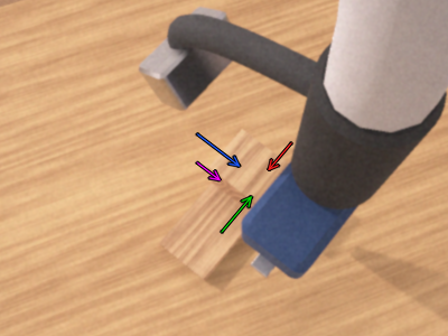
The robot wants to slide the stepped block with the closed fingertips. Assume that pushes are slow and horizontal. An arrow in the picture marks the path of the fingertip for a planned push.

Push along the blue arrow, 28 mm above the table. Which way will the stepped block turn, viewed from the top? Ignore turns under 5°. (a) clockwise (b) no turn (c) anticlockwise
a
